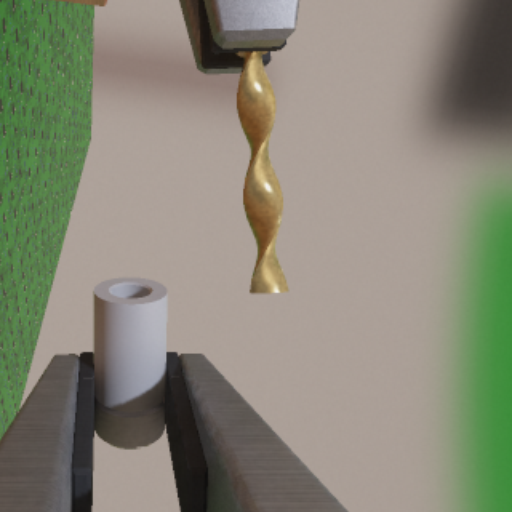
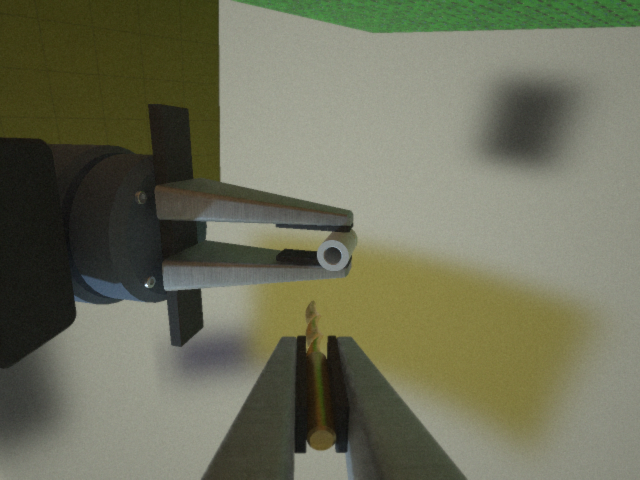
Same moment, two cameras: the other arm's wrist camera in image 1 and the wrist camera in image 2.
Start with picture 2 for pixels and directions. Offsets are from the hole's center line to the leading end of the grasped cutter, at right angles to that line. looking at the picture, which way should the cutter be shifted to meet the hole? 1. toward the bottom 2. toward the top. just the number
2
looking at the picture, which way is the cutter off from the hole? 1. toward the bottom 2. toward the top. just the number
1
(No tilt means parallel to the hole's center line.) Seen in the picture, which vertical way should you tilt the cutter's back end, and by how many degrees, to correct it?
Down, 2°
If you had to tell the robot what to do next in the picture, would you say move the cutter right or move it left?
I'd say move it right.
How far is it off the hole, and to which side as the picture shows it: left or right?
6.8 mm to the left
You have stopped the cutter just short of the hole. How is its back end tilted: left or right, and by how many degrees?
Right, 16°
